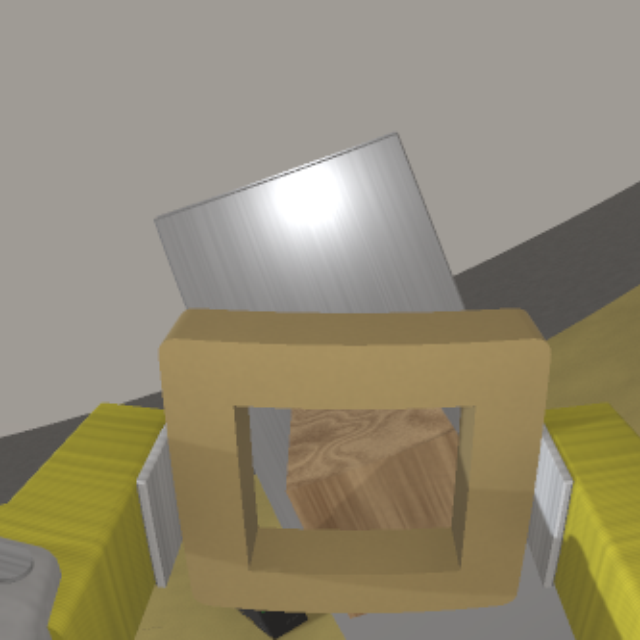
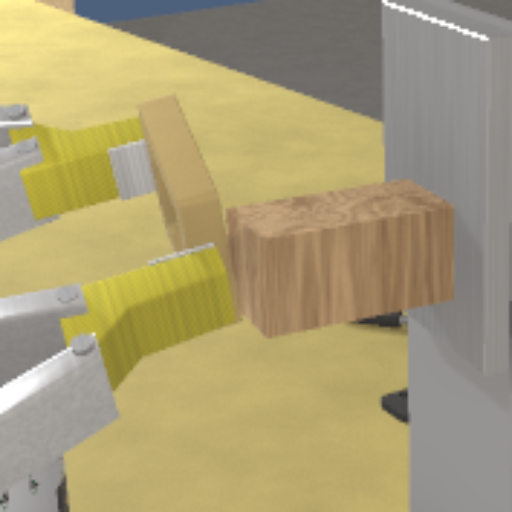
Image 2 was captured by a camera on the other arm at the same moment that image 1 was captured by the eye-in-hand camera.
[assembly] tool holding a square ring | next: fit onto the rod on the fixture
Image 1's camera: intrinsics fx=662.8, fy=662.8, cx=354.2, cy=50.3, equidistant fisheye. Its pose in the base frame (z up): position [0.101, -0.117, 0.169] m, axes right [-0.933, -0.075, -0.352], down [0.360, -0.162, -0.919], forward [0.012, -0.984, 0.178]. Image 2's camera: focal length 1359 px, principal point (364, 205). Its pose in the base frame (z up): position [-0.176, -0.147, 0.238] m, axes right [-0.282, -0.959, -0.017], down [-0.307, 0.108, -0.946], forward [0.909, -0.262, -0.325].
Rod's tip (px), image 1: (401, 531)
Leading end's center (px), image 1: (354, 457)
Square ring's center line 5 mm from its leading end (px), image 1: (354, 480)
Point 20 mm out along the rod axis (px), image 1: (425, 608)
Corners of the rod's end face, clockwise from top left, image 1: (285, 491), (455, 430), (508, 560), (350, 618)
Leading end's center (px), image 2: (208, 207)
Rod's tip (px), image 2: (245, 272)
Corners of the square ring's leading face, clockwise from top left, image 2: (172, 89), (218, 194), (243, 325), (199, 217)
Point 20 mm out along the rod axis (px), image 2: (164, 287)
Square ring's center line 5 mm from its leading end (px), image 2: (187, 213)
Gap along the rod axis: 8.1 mm
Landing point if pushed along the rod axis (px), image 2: (240, 201)
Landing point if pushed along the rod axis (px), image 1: (350, 435)
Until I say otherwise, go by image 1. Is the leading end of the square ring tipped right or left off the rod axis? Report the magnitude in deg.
Right, 6°
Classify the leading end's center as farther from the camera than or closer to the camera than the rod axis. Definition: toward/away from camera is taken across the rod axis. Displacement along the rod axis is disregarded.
Closer
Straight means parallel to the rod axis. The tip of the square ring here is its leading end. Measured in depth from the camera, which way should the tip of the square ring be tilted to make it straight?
Away from the camera
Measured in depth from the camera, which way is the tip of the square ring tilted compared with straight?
Toward the camera
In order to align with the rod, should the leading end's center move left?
No
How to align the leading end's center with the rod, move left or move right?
Right
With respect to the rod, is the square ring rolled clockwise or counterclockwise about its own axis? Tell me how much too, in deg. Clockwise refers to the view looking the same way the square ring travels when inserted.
Clockwise, 20°
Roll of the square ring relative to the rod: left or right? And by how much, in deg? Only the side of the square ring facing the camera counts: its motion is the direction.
Right, 20°
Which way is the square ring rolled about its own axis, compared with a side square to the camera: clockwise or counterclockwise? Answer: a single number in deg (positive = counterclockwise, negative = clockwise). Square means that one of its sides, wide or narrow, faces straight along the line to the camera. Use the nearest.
0
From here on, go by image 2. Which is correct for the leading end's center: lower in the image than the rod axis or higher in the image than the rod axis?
Higher
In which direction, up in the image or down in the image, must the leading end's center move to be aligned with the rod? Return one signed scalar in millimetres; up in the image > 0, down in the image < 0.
-16.5
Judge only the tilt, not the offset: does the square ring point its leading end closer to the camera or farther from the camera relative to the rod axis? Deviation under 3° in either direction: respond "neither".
Closer
